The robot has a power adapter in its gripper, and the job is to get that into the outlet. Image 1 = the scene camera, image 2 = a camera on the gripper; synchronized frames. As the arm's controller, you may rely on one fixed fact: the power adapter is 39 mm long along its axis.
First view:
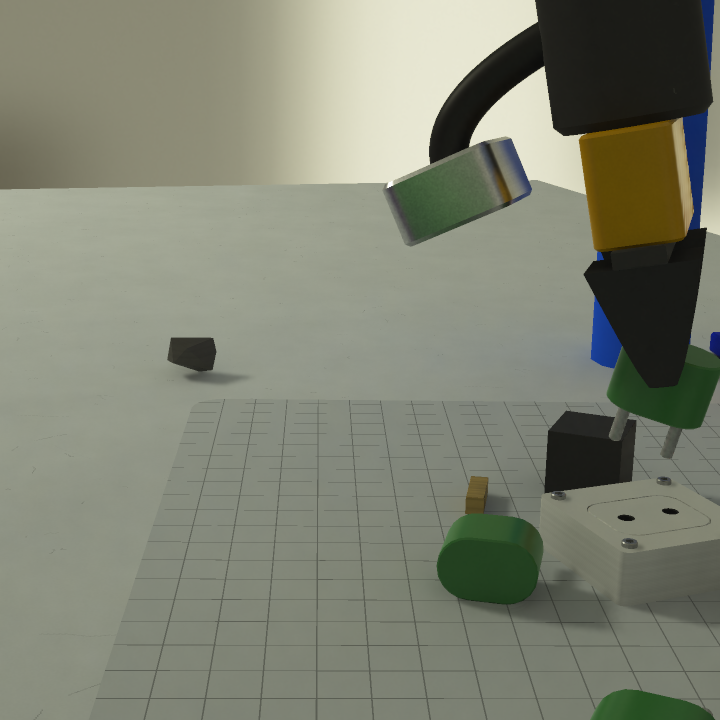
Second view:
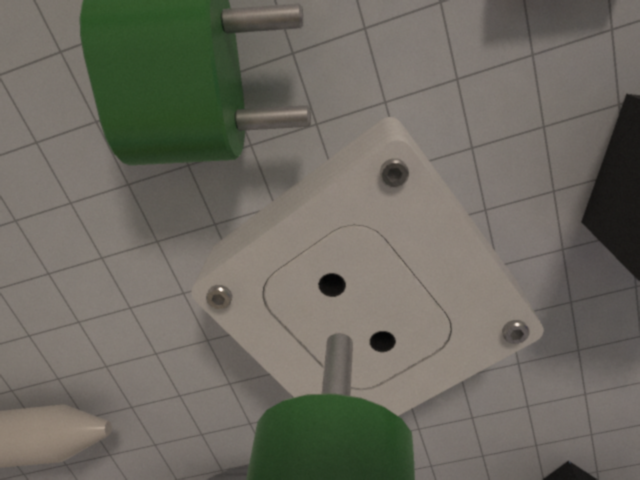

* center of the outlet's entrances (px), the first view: (648, 514)
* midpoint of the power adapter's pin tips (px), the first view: (639, 447)
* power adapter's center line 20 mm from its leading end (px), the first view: (657, 397)
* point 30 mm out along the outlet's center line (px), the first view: (654, 436)
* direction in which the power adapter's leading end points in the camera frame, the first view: [-0.23, 0.90, 0.36]
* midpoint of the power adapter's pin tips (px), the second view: (339, 374)
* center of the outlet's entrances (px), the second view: (357, 314)
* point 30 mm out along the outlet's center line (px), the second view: (361, 410)
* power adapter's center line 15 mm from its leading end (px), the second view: (334, 454)
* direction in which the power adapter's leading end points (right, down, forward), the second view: [0.09, -0.64, 0.77]
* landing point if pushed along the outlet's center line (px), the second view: (340, 295)
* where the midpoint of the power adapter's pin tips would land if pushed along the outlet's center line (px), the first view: (634, 516)

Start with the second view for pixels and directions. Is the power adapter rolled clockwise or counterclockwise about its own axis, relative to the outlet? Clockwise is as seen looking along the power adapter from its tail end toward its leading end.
clockwise

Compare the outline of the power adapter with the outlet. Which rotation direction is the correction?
Counterclockwise

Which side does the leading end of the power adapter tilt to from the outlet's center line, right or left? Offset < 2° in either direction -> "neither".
right

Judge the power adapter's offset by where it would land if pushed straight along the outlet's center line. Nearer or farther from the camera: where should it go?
farther

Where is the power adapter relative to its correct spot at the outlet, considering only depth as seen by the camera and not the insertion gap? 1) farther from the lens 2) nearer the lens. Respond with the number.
2

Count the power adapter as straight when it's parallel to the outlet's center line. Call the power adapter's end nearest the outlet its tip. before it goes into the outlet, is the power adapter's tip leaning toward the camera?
yes

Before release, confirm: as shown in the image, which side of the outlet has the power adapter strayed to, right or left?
Left
